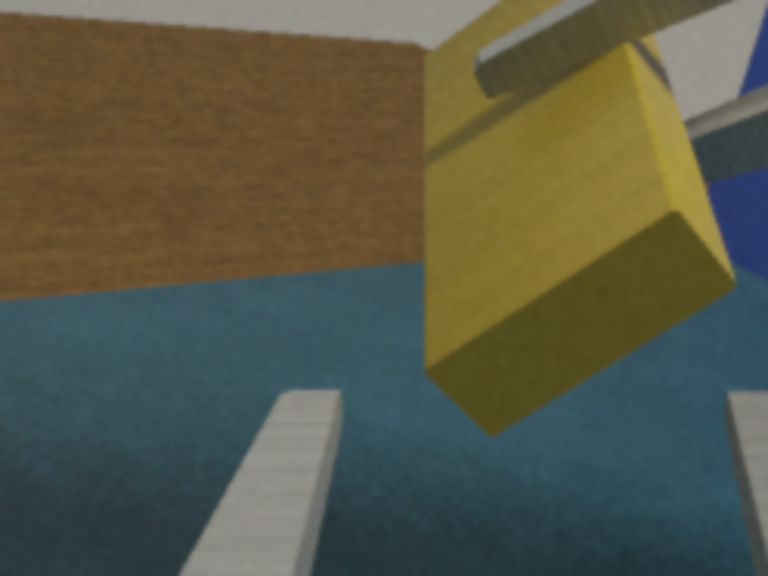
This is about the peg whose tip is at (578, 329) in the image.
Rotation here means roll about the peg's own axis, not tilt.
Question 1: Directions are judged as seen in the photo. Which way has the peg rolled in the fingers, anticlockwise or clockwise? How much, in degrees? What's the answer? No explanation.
anticlockwise, 12 degrees
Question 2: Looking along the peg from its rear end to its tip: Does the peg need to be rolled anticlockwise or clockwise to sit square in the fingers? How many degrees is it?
anticlockwise, 12 degrees
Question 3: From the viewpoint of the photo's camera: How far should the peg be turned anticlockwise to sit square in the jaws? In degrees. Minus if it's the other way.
-12
